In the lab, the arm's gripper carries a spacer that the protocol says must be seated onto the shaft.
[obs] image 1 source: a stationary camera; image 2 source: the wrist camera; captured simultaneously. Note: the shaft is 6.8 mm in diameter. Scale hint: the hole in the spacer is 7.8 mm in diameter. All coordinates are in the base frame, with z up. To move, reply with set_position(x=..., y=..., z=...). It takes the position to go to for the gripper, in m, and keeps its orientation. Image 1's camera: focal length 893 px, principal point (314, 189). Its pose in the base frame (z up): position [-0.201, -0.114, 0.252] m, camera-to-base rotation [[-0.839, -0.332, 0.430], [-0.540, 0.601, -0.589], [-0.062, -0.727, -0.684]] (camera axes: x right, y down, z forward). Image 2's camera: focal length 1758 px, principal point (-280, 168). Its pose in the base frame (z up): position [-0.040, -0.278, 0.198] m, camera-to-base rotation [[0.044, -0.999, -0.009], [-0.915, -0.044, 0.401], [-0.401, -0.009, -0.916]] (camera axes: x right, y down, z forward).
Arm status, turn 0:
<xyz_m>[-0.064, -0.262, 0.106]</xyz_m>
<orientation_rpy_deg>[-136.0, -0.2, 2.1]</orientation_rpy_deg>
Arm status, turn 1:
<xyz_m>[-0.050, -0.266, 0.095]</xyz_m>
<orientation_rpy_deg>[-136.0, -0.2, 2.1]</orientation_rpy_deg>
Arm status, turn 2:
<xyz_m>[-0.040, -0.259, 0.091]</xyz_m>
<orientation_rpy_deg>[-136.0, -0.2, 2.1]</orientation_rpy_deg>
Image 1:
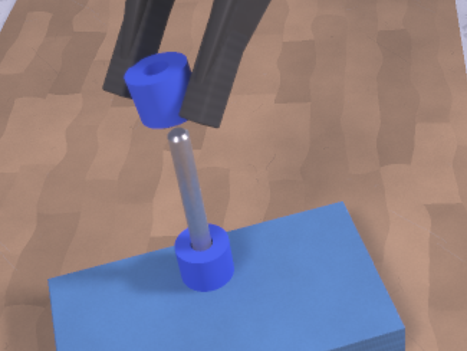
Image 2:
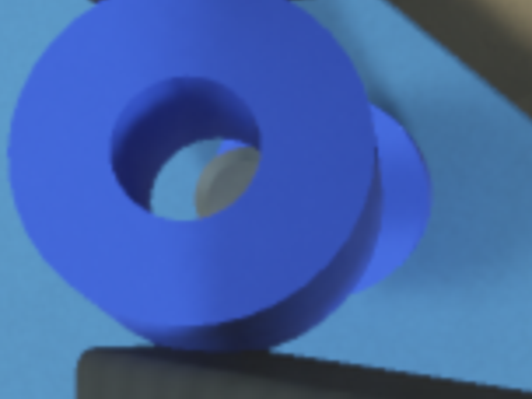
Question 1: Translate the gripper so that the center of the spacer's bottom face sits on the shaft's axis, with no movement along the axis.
set_position(x=-0.040, y=-0.260, z=0.091)
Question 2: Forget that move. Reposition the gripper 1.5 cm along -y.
set_position(x=-0.040, y=-0.274, z=0.091)
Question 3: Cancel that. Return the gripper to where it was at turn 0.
set_position(x=-0.064, y=-0.262, z=0.106)
